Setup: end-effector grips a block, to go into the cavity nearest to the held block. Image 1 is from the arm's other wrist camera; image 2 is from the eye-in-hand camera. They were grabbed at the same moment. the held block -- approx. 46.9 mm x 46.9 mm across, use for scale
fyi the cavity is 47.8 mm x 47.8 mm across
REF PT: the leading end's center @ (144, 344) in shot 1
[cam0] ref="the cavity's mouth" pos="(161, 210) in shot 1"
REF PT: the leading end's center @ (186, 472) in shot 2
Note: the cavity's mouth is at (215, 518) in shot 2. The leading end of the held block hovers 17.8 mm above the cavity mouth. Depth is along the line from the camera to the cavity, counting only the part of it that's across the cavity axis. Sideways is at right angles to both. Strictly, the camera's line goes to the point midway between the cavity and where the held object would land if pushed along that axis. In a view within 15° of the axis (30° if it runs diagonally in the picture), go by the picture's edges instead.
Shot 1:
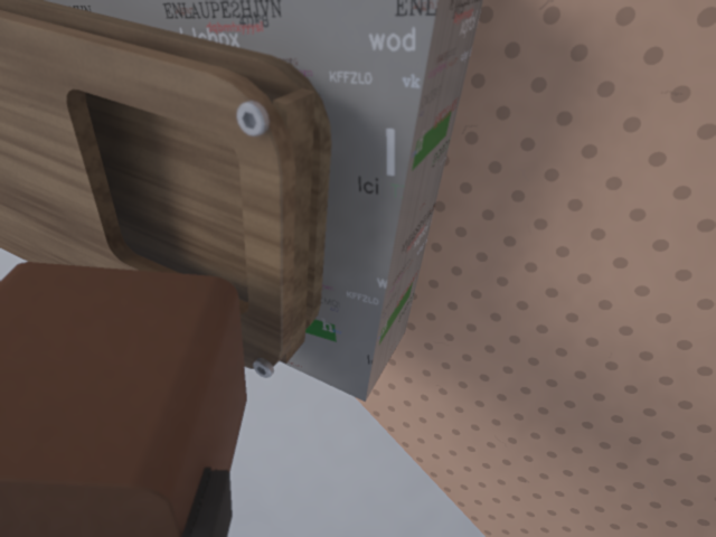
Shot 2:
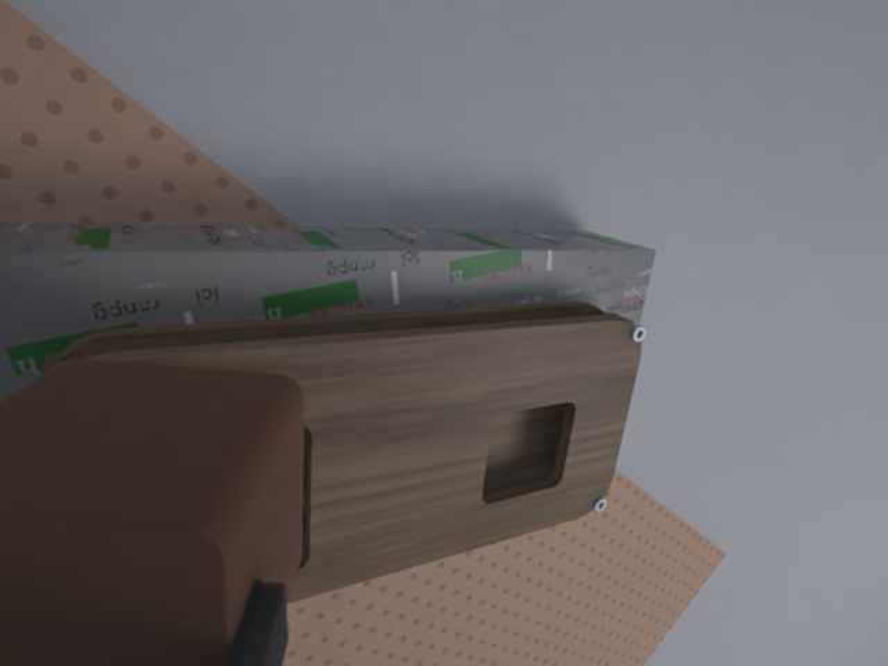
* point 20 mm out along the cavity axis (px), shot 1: (87, 251)

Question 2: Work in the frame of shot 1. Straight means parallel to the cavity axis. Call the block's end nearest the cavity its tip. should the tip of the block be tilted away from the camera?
no
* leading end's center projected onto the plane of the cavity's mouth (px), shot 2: (180, 430)
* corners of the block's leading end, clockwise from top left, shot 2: (51, 356), (305, 375), (302, 571), (80, 559)
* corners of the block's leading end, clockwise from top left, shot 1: (5, 258), (237, 277), (248, 408), (72, 398)

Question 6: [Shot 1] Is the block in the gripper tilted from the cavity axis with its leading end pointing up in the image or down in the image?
up
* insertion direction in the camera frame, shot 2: [-0.46, -0.34, 0.82]

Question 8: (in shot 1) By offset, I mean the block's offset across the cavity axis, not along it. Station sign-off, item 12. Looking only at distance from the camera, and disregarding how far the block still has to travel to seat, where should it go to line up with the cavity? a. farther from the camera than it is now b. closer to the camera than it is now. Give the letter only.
b
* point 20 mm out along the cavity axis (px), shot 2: (226, 574)
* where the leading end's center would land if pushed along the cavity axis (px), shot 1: (196, 302)
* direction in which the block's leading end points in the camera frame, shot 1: [0.00, -0.62, 0.79]
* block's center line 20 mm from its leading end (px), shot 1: (107, 418)
